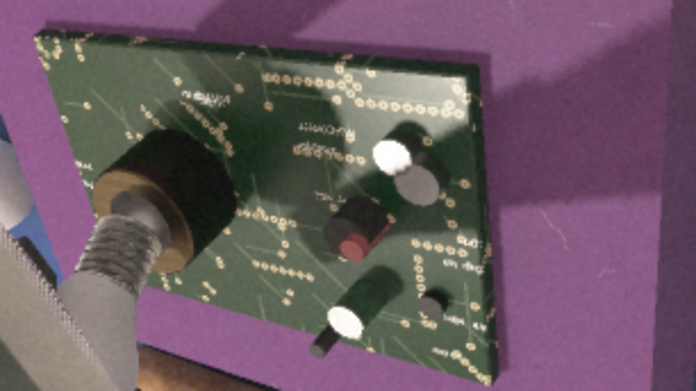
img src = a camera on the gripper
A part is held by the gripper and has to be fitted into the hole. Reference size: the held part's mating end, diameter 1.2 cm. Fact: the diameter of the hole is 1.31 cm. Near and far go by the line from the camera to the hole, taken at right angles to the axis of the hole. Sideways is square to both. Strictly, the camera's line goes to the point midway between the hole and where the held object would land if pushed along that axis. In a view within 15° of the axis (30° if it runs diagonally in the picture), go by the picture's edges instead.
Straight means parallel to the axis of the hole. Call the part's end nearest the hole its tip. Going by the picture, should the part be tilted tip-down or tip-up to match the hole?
tip-down

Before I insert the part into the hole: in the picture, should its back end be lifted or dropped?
Lifted
